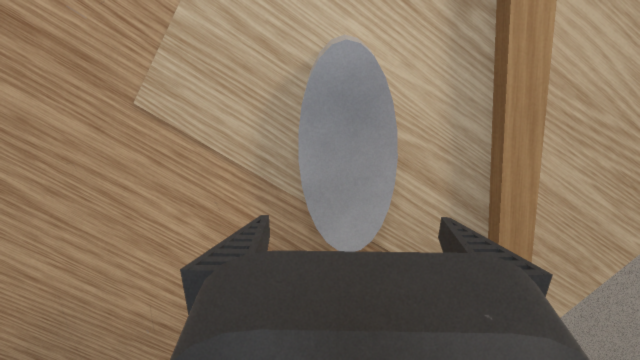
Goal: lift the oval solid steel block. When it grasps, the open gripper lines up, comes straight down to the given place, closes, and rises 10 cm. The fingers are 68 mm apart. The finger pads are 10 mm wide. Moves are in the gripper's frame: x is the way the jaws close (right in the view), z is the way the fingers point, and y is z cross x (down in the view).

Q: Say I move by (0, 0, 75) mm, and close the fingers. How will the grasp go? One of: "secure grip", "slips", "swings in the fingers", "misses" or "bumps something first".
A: secure grip
